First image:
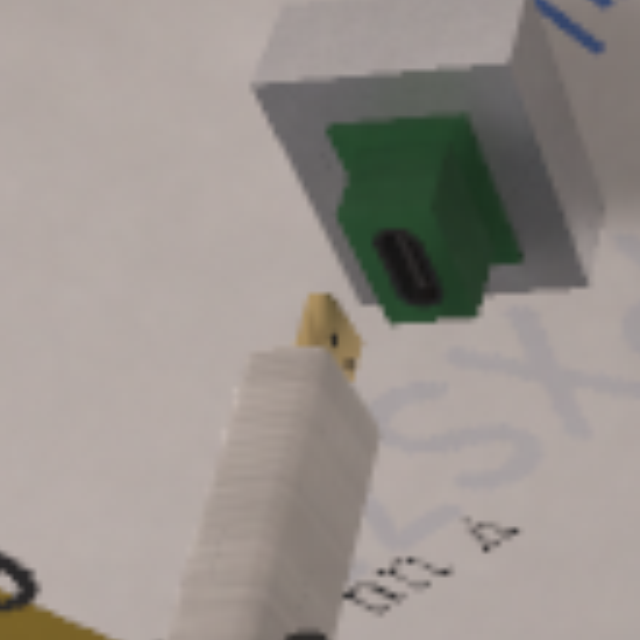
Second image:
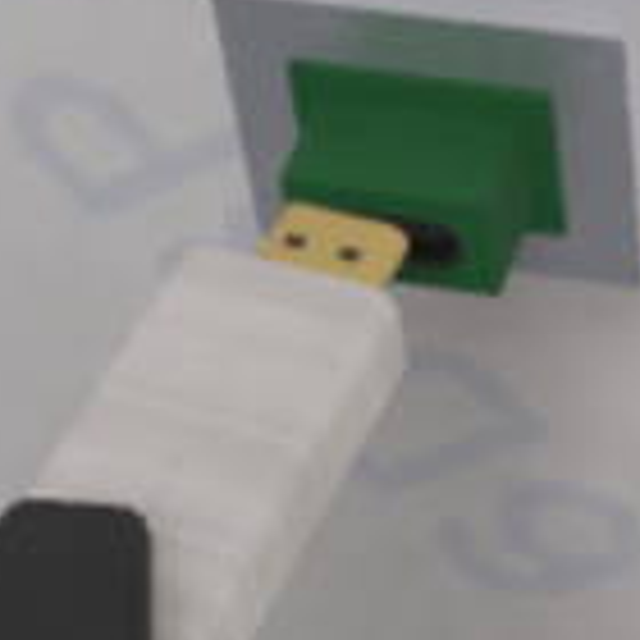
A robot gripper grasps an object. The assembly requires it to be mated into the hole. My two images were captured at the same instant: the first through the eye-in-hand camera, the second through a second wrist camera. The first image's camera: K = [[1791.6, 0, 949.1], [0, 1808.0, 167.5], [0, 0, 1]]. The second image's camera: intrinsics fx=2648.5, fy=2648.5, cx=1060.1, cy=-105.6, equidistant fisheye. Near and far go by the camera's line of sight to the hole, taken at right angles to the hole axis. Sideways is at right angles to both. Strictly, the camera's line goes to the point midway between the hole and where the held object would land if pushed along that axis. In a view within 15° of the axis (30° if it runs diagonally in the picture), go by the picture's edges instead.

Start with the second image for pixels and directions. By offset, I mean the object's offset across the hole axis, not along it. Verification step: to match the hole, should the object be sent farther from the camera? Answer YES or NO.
YES
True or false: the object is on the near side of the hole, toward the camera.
True
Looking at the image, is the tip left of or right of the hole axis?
left
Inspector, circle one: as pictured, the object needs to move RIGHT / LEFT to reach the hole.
Right
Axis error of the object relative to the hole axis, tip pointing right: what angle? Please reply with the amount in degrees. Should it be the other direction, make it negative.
6
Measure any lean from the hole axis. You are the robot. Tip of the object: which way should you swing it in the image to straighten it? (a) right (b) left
b
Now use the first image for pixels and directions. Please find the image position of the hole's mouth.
(409, 268)
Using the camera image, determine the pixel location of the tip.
(336, 319)
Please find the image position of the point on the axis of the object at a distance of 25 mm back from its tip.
(263, 600)
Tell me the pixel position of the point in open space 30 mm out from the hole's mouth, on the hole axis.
(324, 576)
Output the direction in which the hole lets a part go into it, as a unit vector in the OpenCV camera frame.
[-0.01, -0.70, 0.71]
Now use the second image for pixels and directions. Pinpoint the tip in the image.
(347, 227)
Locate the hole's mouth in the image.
(389, 238)
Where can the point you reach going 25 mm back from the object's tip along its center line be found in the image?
(163, 524)
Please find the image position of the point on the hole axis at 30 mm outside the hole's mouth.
(234, 607)
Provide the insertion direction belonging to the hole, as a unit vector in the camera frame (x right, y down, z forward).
[0.12, -0.60, 0.79]
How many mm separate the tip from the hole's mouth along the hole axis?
5 mm
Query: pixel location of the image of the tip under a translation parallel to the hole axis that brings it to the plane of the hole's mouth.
(371, 175)
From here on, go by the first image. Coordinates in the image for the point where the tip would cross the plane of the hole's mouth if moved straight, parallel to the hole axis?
(348, 277)
